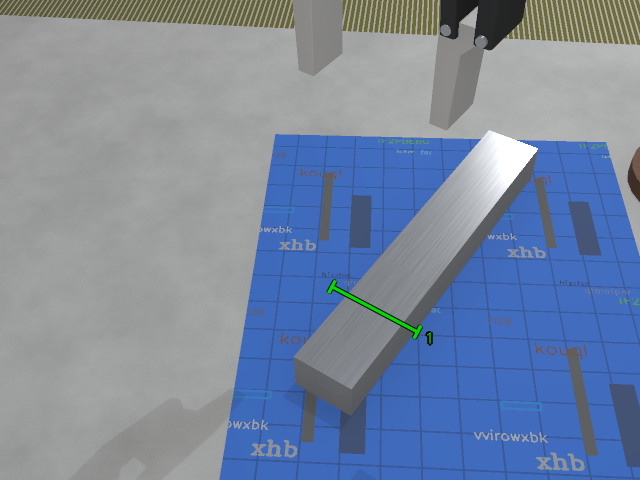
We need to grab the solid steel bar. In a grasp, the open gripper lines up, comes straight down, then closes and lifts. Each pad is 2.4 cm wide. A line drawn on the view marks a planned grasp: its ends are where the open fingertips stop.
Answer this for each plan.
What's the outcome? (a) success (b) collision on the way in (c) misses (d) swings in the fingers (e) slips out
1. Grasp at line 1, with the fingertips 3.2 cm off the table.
c
